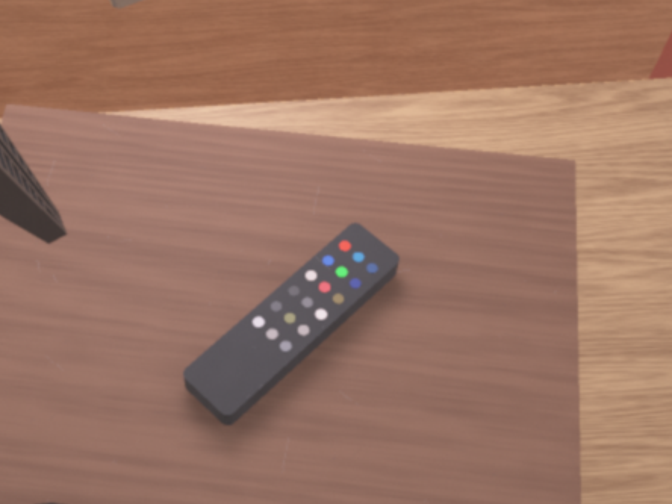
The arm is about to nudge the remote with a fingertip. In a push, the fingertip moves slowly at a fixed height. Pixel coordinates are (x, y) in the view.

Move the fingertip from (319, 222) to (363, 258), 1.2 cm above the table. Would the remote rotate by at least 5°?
Yes
